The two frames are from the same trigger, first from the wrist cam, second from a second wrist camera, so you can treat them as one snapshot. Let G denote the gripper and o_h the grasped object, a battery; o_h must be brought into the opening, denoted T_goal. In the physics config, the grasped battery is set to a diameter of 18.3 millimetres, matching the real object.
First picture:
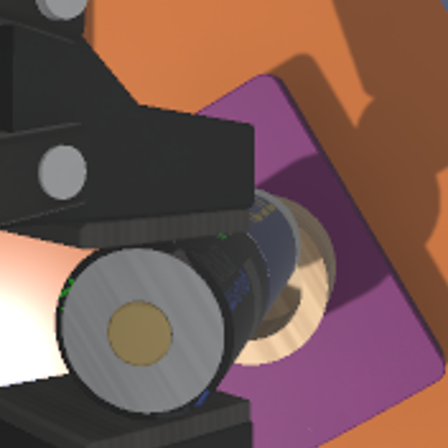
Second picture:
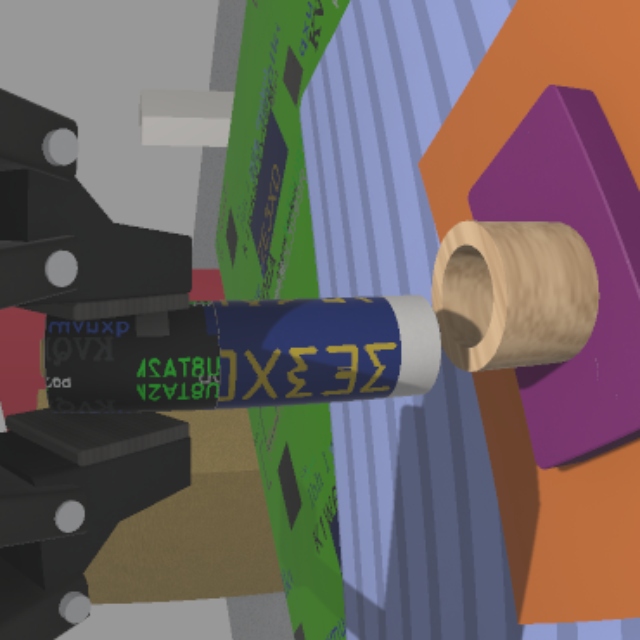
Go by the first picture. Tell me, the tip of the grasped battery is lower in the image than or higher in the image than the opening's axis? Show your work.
Tip at (245, 243), opening at (247, 286)
Gap along the axis ≈ 8.9 mm
Pushed straight in, it lands at (253, 236)
Its miss has a component of 50.1 px toward the top of the picture
Scale that way ≈ 5.79 px/mm
Offset = 50.1 / 5.79 = 8.7 mm
=> Higher
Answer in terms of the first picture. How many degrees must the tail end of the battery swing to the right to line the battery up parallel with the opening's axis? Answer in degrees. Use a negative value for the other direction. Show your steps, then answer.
Tip at (245, 243)
50 mm back along its center line: (175, 303)
If it were straight, that would be at (175, 305)
The difference has a component of 0.1 px to the right
At about 8.67 px/mm, that's 0.1 / 8.67 = 0.0 mm
Its tail end leans asin(0.0 / 50) = 0° that way
=> 0
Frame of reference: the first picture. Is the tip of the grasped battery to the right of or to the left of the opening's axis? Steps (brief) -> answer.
Tip at (245, 243), opening at (247, 286)
Gap along the axis ≈ 8.9 mm
Pushed straight in, it lands at (253, 236)
Its miss has a component of 6.6 px to the right
Scale that way ≈ 5.78 px/mm
Offset = 6.6 / 5.78 = 1.1 mm
=> Right
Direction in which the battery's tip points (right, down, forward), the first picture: [0.08, 0.00, 1.00]
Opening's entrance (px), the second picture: (466, 296)
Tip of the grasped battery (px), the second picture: (419, 344)
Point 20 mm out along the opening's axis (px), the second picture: (366, 300)
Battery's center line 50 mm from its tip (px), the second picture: (139, 356)
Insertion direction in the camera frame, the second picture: [0.98, 0.00, 0.19]
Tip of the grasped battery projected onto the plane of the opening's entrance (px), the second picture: (461, 341)
